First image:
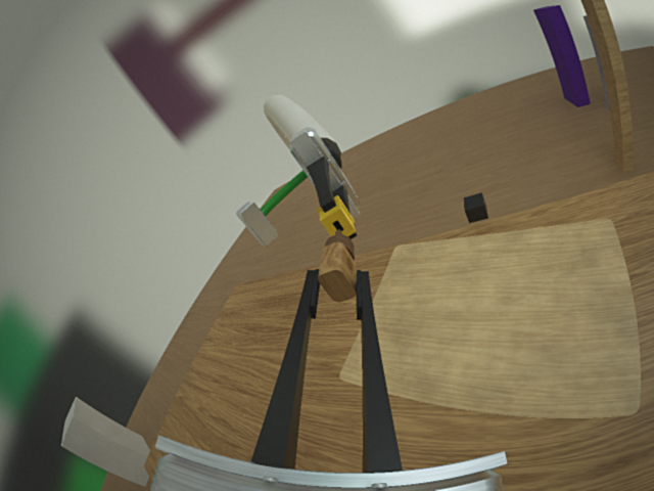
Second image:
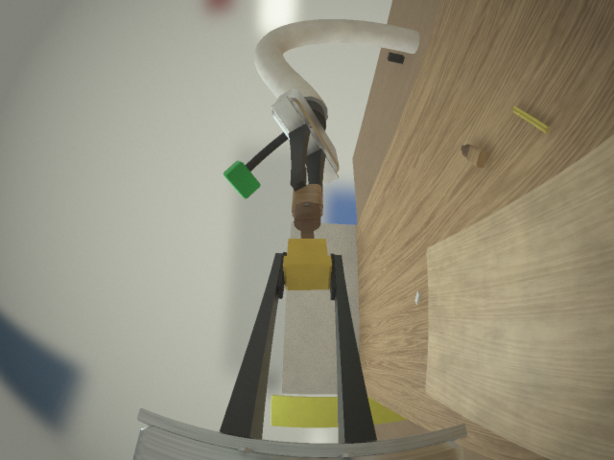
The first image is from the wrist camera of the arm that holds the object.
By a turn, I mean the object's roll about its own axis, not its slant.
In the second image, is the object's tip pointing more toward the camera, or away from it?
Toward
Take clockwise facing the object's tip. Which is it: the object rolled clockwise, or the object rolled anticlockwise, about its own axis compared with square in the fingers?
Clockwise
